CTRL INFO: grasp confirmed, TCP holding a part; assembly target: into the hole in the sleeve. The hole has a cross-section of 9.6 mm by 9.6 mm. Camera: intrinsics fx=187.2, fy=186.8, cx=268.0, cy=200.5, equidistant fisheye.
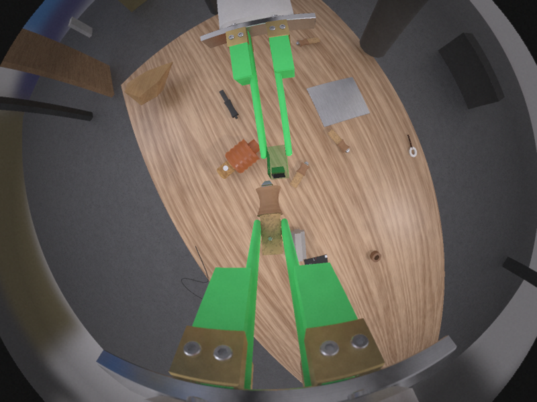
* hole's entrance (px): (278, 175)
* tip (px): (267, 181)
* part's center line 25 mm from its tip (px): (269, 212)
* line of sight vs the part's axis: 69 degrees
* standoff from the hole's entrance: 5.6 mm
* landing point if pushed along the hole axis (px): (267, 175)
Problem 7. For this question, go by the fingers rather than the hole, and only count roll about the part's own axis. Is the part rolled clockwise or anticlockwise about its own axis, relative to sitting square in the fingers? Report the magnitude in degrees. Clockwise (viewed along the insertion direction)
Unclear from this view: somewhere between 20 degrees clockwise and 24 degrees anticlockwise. I'd look again from closer, or from another side.
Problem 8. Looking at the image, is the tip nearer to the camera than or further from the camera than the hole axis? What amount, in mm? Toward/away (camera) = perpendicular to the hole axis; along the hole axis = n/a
Hard to tell from this view: somewhere between 7.0 mm nearer and 3.0 mm further. A closer look or another angle would help.
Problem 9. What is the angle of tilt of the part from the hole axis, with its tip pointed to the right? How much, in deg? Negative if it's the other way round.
-1
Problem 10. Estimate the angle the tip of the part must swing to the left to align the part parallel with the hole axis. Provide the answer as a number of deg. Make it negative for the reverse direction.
-1
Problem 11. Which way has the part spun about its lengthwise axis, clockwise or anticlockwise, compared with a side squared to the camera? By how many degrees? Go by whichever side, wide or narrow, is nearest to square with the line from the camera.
Unclear from this view: probably between 10 degrees clockwise and 34 degrees anticlockwise. A closer look or another angle would help.
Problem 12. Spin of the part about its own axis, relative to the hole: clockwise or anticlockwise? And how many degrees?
Hard to tell from this view: somewhere between 27 degrees clockwise and 16 degrees anticlockwise. A closer look or another angle would help.
